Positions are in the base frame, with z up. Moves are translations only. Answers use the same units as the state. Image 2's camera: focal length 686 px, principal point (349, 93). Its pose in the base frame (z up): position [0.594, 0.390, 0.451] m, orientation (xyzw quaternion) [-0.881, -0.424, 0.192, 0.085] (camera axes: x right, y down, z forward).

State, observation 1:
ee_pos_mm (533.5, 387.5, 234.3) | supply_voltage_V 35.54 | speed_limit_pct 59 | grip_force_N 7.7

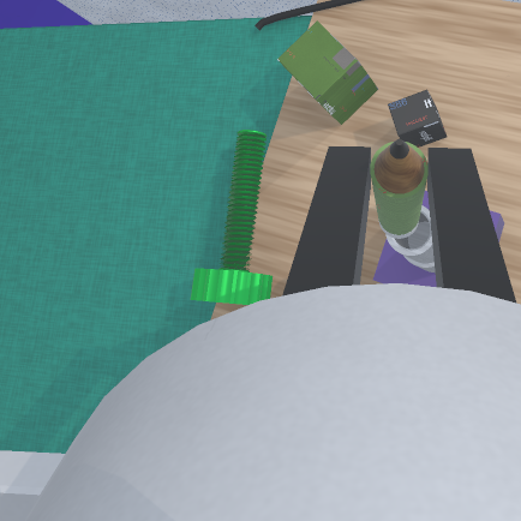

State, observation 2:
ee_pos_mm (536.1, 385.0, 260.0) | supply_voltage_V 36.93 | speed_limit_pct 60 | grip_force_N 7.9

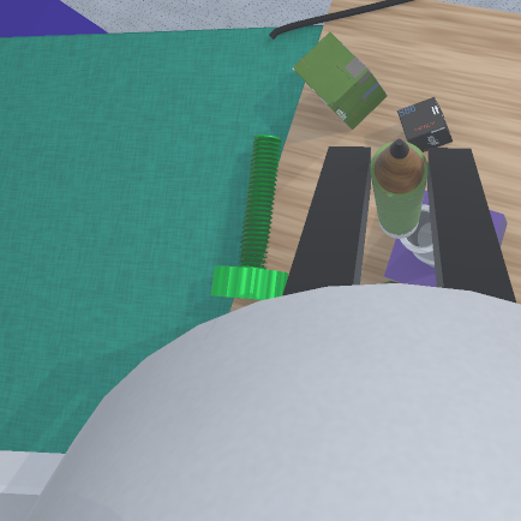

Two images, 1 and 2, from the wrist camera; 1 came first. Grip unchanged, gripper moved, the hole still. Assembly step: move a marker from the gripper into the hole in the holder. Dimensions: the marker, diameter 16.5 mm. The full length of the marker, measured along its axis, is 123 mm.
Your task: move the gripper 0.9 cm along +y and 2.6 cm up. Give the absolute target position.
(536.1, 394.0, 286.0)
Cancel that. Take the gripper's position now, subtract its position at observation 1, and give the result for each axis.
(2.6, -2.5, 25.7)
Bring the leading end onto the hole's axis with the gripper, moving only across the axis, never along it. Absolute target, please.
(532.6, 386.7, 260.0)
